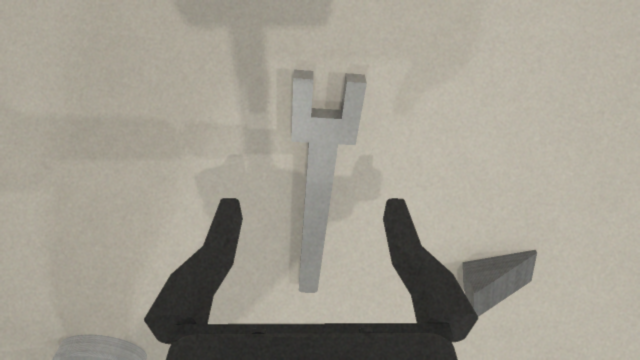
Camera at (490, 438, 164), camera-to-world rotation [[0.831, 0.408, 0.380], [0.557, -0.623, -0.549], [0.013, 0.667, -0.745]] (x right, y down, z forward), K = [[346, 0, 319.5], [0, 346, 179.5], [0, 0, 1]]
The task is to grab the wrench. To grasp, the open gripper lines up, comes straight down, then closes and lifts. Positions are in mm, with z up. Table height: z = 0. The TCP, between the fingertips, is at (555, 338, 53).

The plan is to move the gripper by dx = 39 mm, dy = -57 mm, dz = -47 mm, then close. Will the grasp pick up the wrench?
Yes
